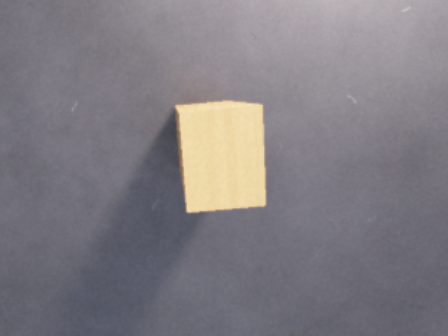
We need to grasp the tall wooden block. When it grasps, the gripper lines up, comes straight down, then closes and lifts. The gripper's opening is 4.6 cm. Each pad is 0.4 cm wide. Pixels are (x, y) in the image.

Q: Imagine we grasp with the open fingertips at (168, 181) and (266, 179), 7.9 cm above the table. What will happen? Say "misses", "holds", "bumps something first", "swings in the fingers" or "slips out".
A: holds
